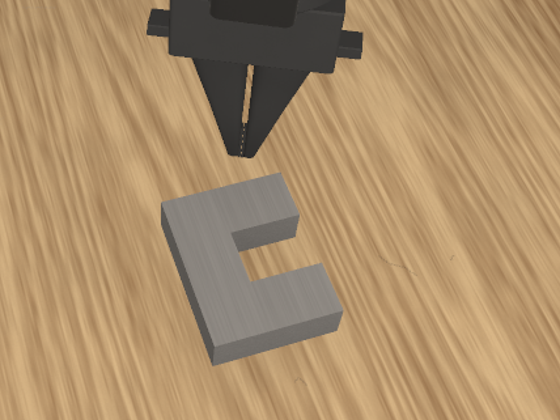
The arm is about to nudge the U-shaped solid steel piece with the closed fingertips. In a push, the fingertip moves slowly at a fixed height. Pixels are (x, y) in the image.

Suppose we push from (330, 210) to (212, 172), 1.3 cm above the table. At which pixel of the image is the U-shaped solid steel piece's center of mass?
(241, 267)

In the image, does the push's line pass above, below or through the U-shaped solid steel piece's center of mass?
Above it

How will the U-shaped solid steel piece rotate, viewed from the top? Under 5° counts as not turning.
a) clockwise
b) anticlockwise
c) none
b
